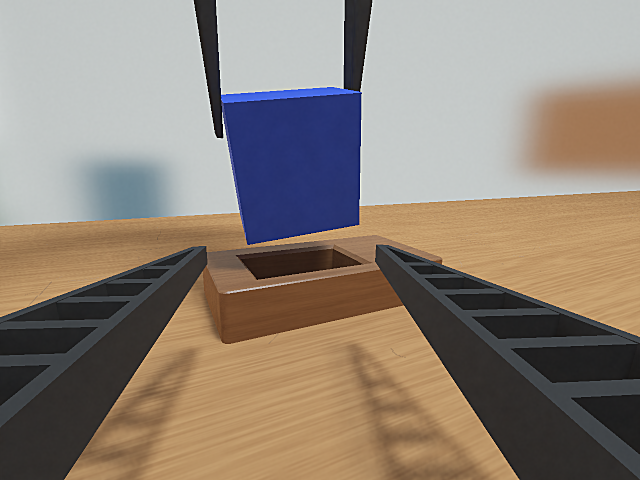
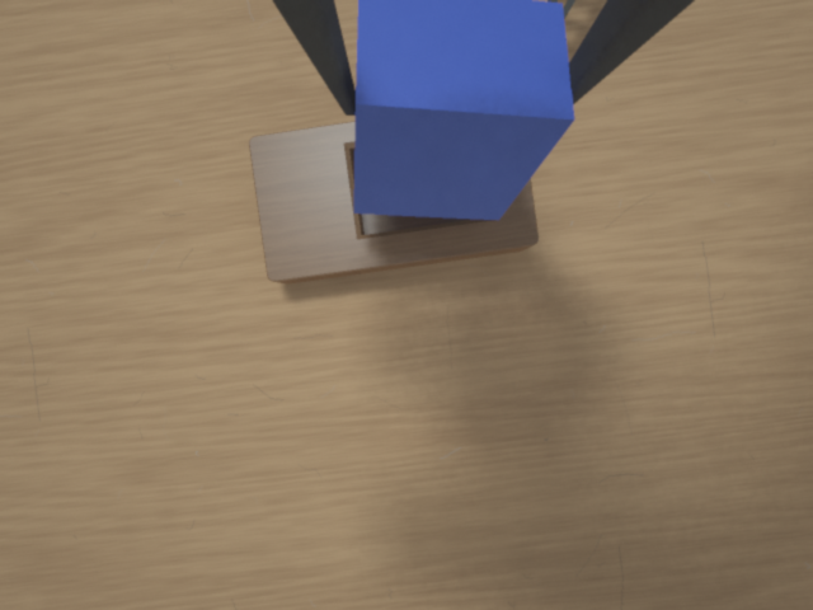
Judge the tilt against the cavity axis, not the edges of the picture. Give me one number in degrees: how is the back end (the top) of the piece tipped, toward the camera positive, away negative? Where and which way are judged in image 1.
+15°
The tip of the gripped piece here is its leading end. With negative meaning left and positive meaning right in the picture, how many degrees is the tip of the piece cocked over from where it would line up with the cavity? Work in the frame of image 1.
4°
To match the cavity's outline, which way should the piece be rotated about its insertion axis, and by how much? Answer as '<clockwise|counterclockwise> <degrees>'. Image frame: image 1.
counterclockwise 8
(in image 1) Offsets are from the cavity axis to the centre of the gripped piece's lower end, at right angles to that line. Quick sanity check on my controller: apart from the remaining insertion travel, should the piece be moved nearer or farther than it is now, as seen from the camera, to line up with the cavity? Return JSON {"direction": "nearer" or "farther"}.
{"direction": "nearer"}
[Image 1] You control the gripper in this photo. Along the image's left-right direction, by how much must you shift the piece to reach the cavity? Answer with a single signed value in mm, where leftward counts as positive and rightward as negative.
-2.6 mm
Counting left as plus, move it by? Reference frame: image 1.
-2.6 mm
